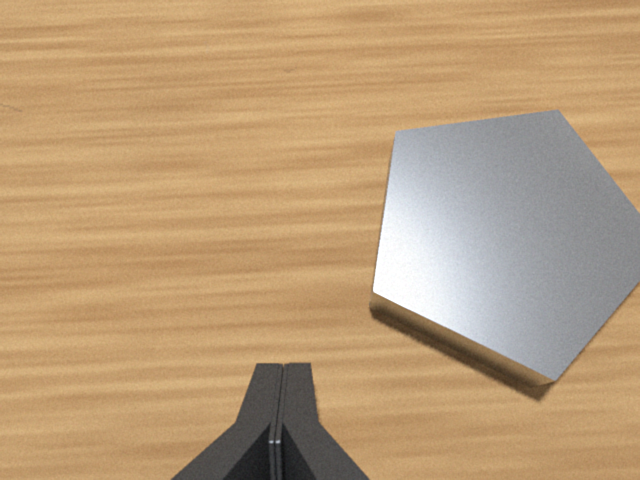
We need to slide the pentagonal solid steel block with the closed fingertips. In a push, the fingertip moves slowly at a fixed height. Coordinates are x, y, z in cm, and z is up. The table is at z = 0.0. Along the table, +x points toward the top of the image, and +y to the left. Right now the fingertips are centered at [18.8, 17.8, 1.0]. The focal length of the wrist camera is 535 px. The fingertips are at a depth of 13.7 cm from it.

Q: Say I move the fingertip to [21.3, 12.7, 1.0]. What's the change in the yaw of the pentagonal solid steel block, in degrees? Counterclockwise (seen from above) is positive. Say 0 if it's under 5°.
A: 12

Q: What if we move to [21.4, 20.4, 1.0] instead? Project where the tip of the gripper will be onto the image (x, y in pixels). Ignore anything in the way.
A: [191, 302]

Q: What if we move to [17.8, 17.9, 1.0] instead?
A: [277, 440]

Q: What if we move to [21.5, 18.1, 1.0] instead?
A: [273, 296]

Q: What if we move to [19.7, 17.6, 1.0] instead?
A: [292, 365]
